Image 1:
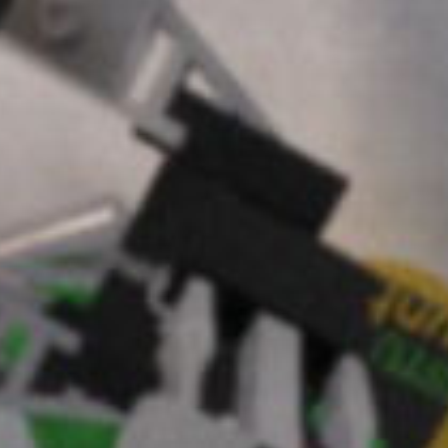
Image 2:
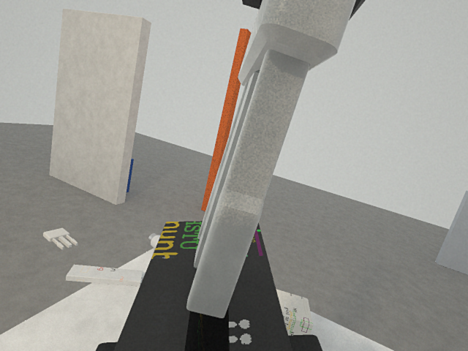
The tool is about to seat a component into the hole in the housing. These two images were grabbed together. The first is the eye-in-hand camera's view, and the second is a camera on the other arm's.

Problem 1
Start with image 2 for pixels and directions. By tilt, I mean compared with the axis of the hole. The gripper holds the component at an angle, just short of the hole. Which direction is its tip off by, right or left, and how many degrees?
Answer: Left, 19 degrees
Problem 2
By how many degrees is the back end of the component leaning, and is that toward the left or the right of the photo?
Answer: 19°, toward the right.
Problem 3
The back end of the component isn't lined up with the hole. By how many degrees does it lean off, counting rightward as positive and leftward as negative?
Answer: +19°
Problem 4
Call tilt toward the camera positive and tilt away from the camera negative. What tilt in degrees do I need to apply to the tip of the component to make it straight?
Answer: -8°
